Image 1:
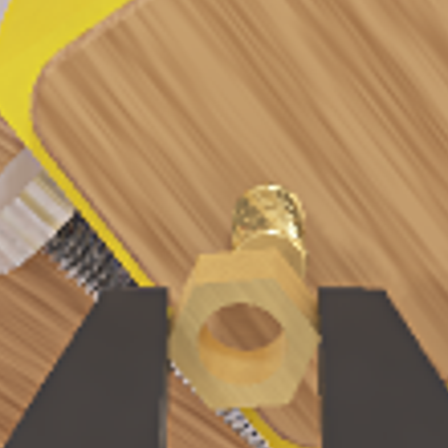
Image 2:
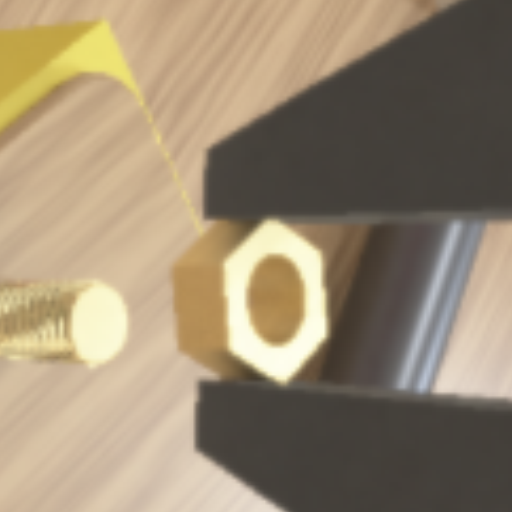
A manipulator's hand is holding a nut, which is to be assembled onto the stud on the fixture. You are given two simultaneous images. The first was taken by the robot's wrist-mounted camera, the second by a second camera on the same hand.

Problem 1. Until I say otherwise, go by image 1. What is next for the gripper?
Tilt the nut's tail end 3 degrees right, pivoting on its leading end. Move the nut 1.8 mm right and 1.3 mm away from the camera. Then push it straight on.
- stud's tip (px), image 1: (269, 266)
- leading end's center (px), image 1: (245, 311)
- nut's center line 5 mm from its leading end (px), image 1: (242, 343)
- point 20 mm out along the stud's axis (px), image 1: (273, 394)
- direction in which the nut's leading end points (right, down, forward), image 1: [0.05, -0.18, 0.98]
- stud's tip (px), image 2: (99, 324)
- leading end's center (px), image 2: (220, 301)
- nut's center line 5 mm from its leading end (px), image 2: (275, 300)
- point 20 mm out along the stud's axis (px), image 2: (316, 334)
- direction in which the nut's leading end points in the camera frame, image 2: [-0.76, 0.03, 0.65]
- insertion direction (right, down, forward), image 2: [-0.76, -0.02, 0.65]
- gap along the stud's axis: 10.3 mm
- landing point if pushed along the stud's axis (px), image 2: (113, 298)
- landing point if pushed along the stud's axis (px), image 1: (245, 250)
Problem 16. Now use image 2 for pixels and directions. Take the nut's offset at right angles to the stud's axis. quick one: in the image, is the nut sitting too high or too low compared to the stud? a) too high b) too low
a
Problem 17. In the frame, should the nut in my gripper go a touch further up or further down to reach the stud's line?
down
